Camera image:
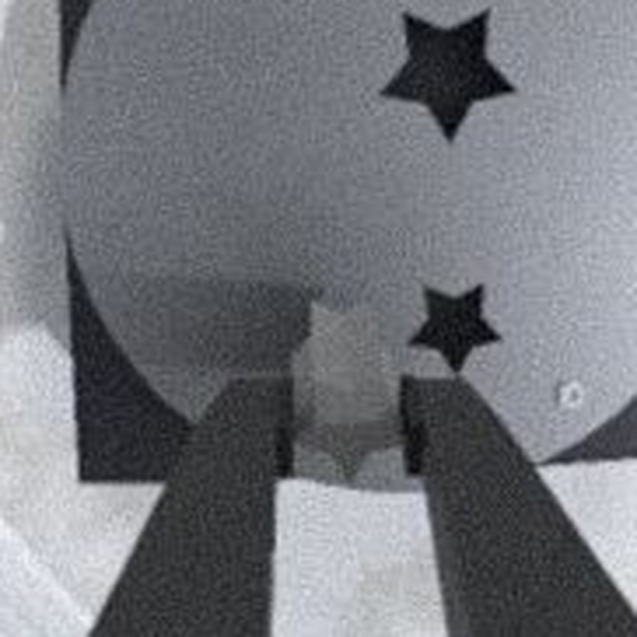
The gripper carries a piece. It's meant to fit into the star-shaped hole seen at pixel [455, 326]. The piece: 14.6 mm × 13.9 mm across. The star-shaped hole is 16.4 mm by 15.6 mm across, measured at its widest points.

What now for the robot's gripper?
Swing the piece's tail end 5° toward the top of the picture, pivoting on its tip. Shift the piece 19 mm right and 1 mm toward the top of the picture. Then guide it straight in.
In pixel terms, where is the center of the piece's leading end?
(340, 339)
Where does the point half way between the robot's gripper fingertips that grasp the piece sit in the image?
(346, 400)
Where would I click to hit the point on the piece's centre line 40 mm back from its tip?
(348, 415)
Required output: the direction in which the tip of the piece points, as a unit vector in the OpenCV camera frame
[0.00, -0.09, 1.00]
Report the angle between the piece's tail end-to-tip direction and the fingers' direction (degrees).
9°
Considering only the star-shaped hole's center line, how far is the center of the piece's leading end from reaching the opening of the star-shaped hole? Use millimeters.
Hard to tell when looking along the axis: probably 0 to 16 mm. A side view would help.
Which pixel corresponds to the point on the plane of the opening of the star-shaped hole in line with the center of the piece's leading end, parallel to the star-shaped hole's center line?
(337, 332)
